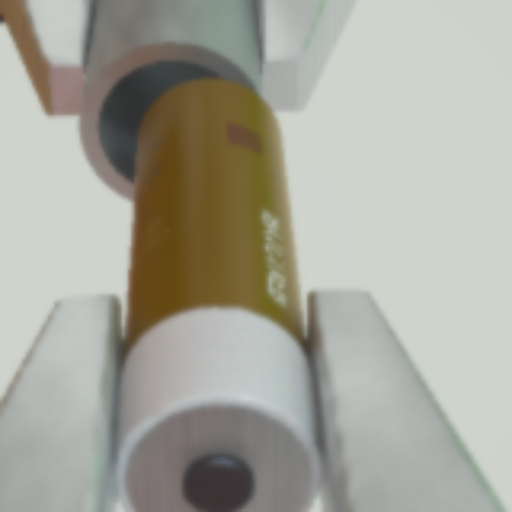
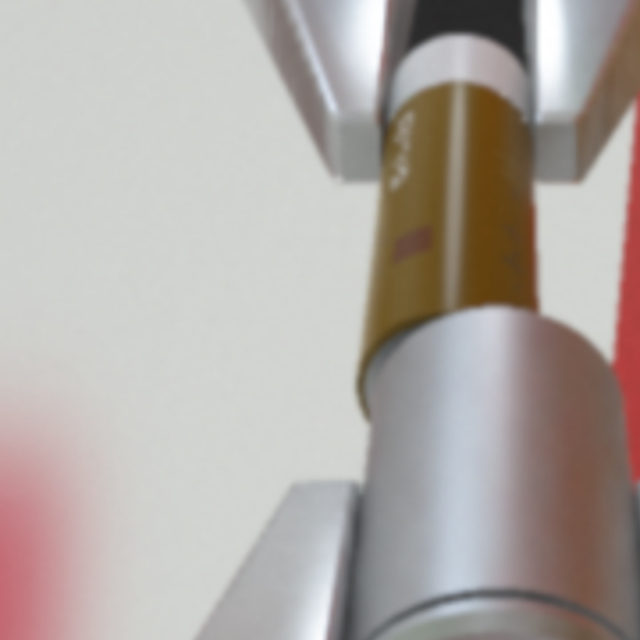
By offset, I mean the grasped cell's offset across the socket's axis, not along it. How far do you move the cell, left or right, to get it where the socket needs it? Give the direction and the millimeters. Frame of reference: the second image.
4.7 mm right
